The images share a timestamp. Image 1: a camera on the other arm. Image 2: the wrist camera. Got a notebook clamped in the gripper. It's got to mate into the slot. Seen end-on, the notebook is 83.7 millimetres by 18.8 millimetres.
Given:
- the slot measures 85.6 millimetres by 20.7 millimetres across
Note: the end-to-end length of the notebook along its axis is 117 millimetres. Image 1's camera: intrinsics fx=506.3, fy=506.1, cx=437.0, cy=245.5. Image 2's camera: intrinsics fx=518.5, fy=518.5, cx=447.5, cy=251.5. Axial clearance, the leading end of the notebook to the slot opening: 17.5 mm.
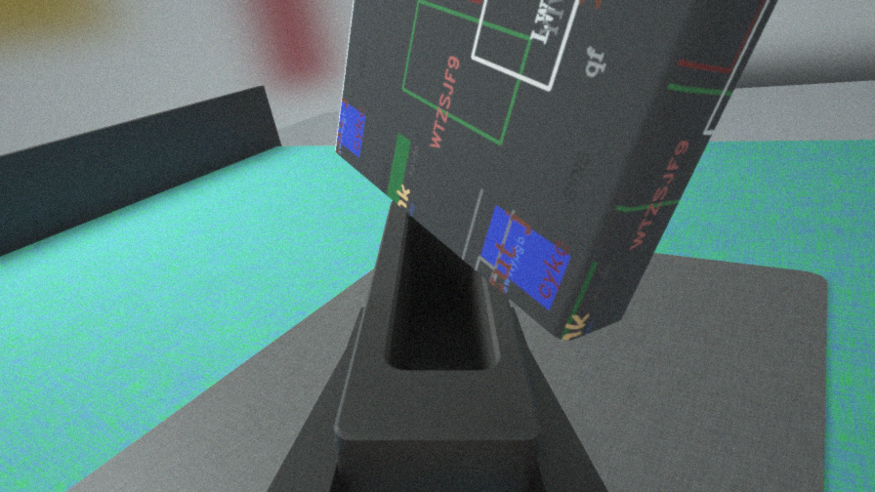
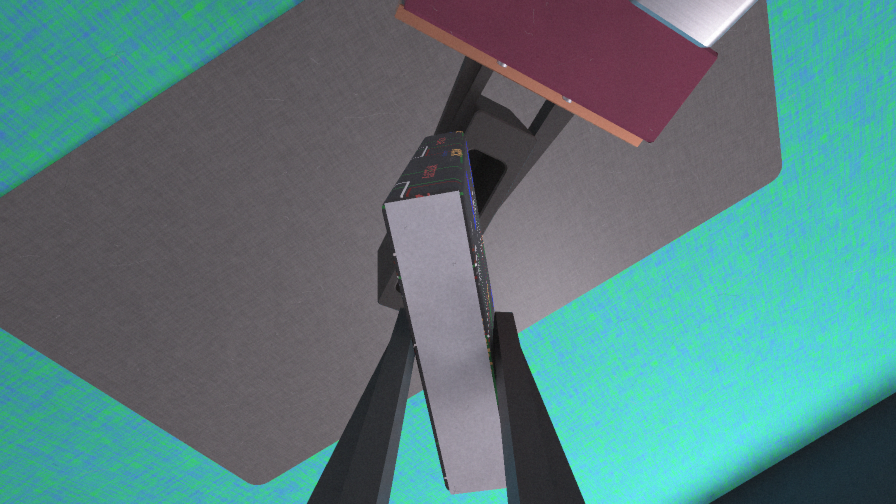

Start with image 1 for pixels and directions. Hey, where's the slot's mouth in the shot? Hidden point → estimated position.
(440, 264)
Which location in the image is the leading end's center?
(452, 219)
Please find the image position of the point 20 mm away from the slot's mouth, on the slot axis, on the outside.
(441, 192)
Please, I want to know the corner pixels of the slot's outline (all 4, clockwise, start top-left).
(409, 208), (470, 208), (498, 367), (386, 367)
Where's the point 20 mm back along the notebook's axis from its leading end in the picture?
(474, 134)
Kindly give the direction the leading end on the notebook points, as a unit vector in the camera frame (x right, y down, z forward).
[-0.21, 0.85, 0.48]
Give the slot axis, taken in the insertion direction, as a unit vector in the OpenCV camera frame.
[0.00, 0.91, 0.41]
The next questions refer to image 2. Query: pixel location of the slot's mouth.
(447, 231)
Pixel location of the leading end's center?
(459, 225)
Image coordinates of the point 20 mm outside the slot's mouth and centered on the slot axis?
(453, 250)
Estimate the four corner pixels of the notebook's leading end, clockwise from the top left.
(421, 137), (464, 129), (493, 304), (455, 310)
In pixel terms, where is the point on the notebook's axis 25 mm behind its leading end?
(458, 242)
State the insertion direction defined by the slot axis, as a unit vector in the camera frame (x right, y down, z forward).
[-0.12, -0.48, 0.87]
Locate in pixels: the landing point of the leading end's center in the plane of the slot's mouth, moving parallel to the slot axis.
(454, 209)
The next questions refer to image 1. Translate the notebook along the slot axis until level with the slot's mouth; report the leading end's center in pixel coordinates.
(451, 286)
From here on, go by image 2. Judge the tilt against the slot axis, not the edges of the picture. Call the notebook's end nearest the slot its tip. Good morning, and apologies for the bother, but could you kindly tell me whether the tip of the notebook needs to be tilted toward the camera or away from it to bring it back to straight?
Toward
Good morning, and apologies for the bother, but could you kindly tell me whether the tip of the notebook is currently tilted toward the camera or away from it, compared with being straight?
Away
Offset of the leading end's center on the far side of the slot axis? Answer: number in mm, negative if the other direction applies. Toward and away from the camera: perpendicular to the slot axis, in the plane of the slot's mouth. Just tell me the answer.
-10.5
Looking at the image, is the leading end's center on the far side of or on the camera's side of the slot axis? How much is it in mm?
10.5 mm to the camera's side
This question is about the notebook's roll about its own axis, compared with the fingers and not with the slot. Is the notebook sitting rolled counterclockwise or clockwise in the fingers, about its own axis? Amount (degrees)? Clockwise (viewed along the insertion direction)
12° counterclockwise
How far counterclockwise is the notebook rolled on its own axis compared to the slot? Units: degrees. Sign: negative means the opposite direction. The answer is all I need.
37
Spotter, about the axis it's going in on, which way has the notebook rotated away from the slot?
Counterclockwise
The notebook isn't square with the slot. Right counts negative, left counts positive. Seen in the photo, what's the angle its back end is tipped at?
6°
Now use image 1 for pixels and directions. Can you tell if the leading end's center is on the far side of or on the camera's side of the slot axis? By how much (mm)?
11.9 mm to the camera's side
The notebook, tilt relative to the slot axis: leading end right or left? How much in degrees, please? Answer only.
12° left
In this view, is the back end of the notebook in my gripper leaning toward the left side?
No
